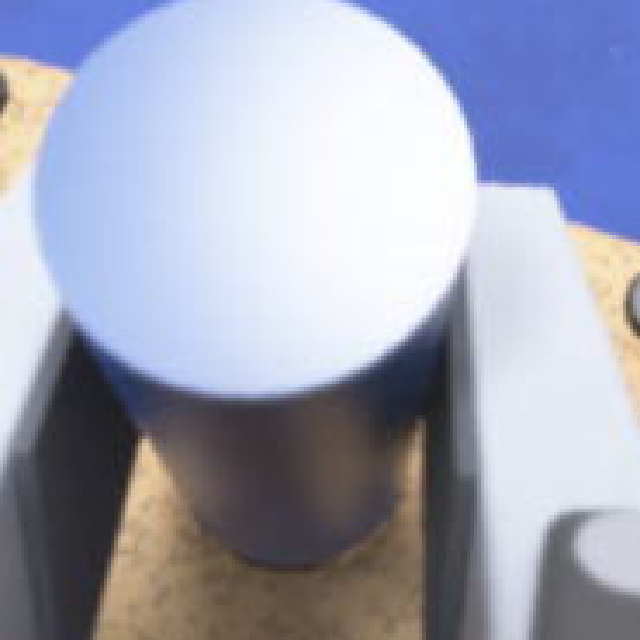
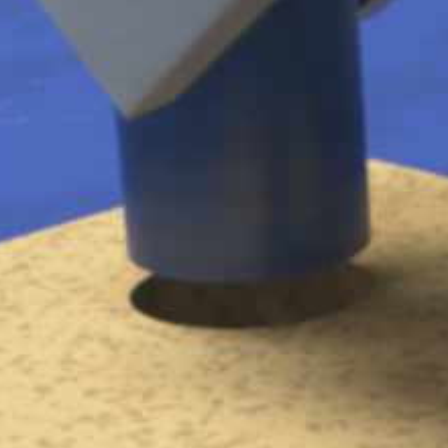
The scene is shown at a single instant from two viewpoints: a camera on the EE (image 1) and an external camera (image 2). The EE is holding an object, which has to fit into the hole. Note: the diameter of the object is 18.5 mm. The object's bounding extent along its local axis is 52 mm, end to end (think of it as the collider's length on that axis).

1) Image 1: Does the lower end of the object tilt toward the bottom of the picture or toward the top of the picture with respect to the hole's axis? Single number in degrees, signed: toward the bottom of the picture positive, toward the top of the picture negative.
0
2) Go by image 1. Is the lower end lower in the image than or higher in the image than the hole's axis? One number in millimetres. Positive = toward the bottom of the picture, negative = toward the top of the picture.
0.0
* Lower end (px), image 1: (291, 447)
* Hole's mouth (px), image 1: (292, 457)
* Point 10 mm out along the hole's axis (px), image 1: (288, 429)
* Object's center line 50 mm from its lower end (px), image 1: (253, 199)
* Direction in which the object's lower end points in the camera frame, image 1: [0.00, 0.28, 0.96]
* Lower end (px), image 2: (247, 243)
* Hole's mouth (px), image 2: (251, 288)
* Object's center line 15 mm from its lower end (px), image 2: (234, 54)
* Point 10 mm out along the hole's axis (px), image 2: (241, 165)
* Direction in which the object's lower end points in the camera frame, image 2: [0.13, 0.95, 0.29]
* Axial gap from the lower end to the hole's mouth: 3.7 mm
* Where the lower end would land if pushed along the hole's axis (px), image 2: (251, 289)
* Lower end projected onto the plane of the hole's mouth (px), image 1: (292, 457)
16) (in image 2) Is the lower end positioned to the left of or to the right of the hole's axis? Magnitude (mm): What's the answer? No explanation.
0.0 mm
